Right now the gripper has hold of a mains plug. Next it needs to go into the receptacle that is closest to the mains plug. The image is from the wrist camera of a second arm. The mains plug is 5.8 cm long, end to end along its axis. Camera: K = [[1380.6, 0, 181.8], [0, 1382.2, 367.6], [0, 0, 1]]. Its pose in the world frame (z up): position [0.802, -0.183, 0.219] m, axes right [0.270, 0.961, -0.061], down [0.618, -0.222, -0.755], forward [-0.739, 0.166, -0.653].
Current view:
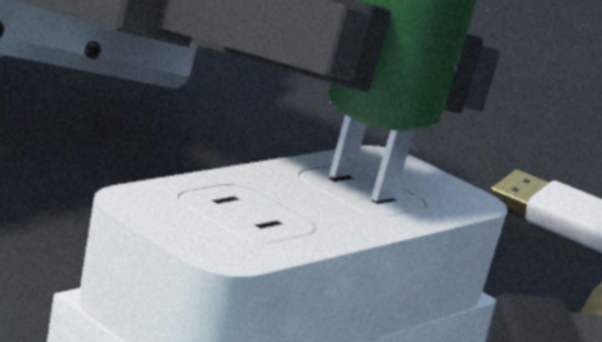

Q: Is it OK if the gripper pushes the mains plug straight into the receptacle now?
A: Yes. It's lined up and straight, so push it straight in.

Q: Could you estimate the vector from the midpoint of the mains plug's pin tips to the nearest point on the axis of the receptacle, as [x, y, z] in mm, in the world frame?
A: [0.2, 0.2, 0.0]

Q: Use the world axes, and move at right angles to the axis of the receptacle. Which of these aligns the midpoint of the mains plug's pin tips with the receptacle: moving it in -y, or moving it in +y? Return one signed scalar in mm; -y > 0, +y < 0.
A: 0

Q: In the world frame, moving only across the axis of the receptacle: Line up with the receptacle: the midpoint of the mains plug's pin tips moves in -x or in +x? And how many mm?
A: 0 mm

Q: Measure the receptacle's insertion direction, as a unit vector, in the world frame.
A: [0.14, -0.28, -0.95]
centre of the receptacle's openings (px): [362, 189]
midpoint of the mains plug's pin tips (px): [361, 187]
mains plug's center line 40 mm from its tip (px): [411, 10]
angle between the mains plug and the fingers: 99°
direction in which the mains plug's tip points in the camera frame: [-0.19, 0.85, 0.49]

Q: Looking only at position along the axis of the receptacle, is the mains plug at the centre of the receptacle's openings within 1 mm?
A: yes
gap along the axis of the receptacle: 0 mm
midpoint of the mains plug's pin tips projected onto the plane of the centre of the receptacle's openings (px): [361, 189]
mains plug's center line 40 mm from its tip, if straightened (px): [407, 8]
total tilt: 2°
